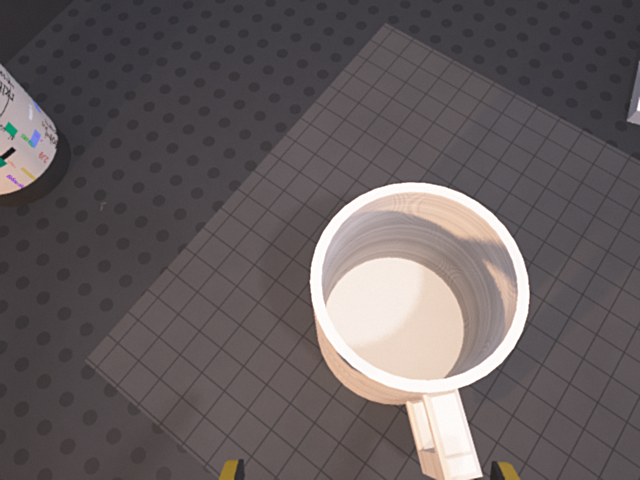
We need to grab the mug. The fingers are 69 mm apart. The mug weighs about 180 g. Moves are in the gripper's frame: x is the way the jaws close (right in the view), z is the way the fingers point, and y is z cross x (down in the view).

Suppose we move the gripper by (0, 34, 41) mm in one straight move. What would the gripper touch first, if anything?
The mug

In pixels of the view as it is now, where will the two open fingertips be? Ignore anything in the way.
(267, 457) and (448, 459)

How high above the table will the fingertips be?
37 mm
